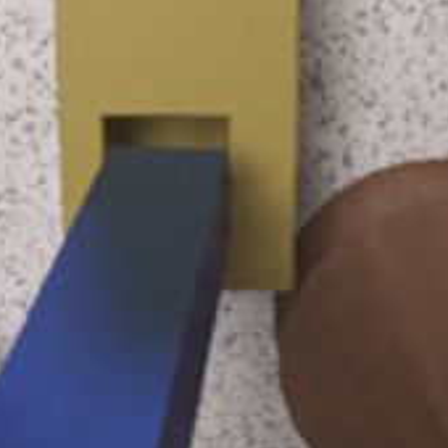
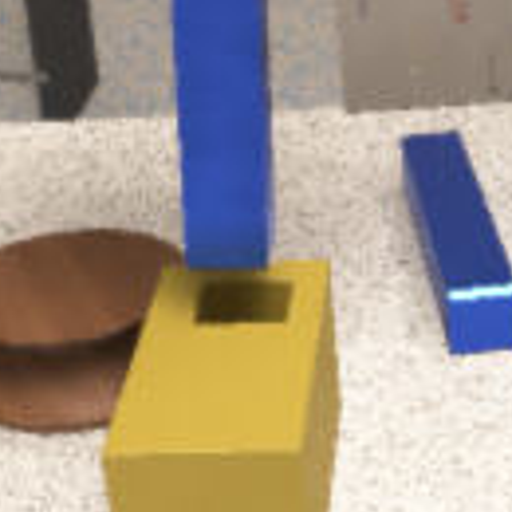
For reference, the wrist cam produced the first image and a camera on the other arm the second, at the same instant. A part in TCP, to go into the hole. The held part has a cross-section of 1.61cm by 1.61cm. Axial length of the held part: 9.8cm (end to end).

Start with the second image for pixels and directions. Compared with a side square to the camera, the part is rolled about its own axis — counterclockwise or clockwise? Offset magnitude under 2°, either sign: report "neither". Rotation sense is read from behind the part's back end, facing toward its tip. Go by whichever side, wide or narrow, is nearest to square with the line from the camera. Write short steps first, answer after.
Across its tip, its midline runs from [196, 256] to [267, 256]
Square to the camera, that would run from [196, 258] to [267, 254]
So it's rolled about 8° clockwise
Answer: clockwise
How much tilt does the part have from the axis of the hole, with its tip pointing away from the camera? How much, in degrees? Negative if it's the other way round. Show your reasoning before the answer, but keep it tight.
Tip at [231, 256]
30 mm back along its center line: [225, 110]
If it were straight, that would be at [215, 114]
The difference has a component of 3.1 px farther from the camera
At about 1.82 px/mm, that's 3.1 / 1.82 = 1.7 mm
Its back end leans asin(1.7 / 30) = 3° that way, so its tip points closer to the camera
Answer: -3
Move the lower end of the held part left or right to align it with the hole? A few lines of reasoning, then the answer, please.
Tip at [231, 256], hole at [243, 301]
Gap along the axis ≈ 9.9 mm
Pushed straight in, it lands at [236, 301]
Its miss has a component of 6.9 px left
Scale that way ≈ 5.03 px/mm
Offset = 6.9 / 5.03 = 1.4 mm
Answer: right
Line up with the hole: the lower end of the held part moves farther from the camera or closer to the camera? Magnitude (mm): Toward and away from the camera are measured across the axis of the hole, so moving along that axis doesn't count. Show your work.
The second image: tip at [231, 256], hole at [243, 301]
The first image: tip at [170, 199], hole at [166, 177]
Let g be the gap along the axis, d the offset away from the second image's camera, and s the offset to the right in the second image
s ≈ -1.4 mm
In the second image it looks 9.0 mm out along the axis: 0.89 g + 0.45 d = 9.0
In the first image it looks 2.9 mm out along the axis: 0.32 g + 0.87 d + 0.38 s = 2.9
Solving: g = 10.0 mm, d = 0.3 mm
Answer: 0.3 mm closer
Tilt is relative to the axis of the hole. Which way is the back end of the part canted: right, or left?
It's canted right.
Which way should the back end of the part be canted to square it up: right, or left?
It should be canted left.
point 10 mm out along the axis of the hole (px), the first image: [160, 199]
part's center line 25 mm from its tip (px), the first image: [144, 279]
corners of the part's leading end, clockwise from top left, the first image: [118, 151], [220, 153], [221, 247], [123, 244]
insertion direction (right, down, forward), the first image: [0.03, -0.37, 0.93]
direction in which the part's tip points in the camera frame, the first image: [0.08, -0.43, 0.90]
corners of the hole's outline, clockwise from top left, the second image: [204, 282], [293, 278], [285, 320], [192, 324]
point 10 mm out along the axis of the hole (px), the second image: [238, 255]
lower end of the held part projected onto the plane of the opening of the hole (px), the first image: [175, 177]
